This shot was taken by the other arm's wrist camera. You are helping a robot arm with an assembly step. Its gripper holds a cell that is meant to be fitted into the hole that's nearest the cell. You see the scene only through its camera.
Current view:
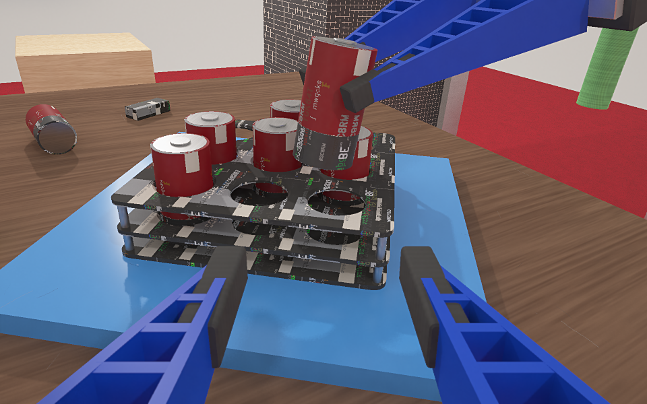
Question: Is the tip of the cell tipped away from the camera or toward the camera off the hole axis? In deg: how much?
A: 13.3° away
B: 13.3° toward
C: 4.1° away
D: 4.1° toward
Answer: D
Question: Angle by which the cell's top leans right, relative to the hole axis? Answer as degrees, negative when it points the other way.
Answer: 7.4
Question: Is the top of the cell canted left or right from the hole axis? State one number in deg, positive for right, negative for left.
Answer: 7.4
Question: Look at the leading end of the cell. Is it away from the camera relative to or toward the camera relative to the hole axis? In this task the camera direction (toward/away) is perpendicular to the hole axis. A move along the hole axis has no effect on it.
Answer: toward
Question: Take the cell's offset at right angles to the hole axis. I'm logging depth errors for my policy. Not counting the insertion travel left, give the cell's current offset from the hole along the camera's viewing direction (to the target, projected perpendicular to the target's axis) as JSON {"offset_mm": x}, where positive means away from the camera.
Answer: {"offset_mm": -5.2}
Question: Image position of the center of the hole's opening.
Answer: (336, 199)
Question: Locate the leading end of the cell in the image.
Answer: (322, 159)
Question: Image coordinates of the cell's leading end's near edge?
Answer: (321, 169)
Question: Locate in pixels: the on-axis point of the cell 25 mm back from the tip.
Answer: (331, 114)
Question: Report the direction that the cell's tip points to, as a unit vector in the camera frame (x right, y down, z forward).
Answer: [-0.18, 0.89, 0.41]
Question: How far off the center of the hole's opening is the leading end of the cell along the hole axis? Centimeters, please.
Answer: 2.72 cm
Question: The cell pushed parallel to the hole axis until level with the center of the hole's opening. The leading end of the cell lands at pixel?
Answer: (320, 202)
